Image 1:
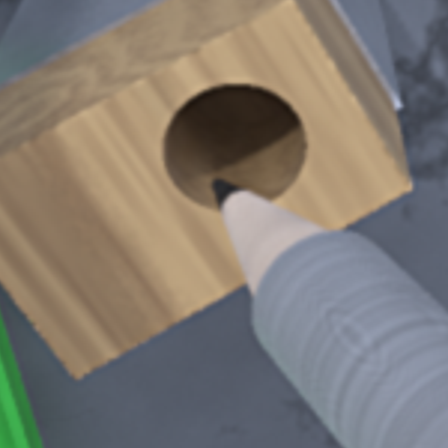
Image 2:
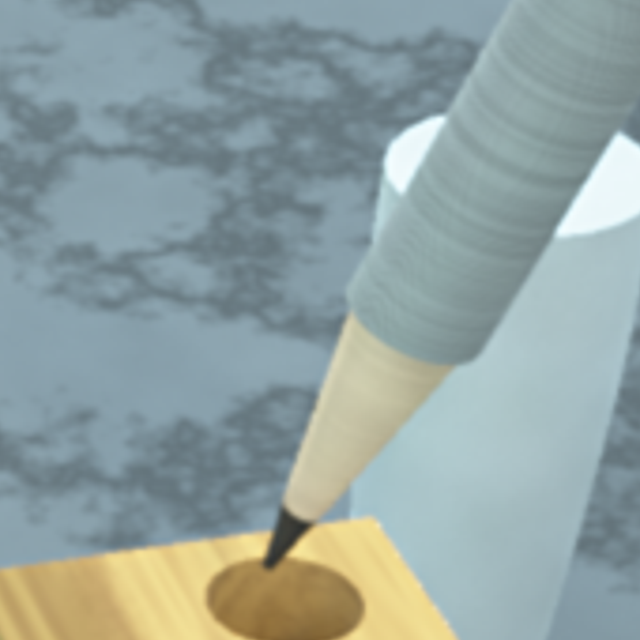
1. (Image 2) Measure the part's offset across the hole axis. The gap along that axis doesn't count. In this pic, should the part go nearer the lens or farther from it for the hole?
Farther
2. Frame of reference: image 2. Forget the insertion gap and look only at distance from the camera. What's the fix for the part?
Move it away from the camera.
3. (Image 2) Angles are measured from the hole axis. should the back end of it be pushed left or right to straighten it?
left
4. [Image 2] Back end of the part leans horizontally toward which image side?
Right
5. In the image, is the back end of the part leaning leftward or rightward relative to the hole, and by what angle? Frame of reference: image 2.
Rightward, 19°
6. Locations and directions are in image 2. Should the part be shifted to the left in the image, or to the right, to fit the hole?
It should be shifted to the right.
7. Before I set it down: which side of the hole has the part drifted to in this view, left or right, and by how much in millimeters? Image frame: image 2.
Left, 3 millimeters
